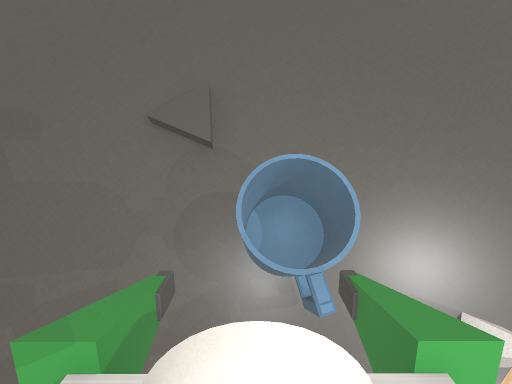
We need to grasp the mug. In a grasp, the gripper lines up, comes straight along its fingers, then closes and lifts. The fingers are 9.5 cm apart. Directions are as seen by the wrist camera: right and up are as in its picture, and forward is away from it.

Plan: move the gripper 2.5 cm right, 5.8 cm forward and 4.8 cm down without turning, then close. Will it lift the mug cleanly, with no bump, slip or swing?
No

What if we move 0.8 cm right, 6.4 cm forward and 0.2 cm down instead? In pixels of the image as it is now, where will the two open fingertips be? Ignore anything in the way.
(207, 259) and (324, 258)

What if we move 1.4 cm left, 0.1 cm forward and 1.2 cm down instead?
(151, 302) and (314, 302)
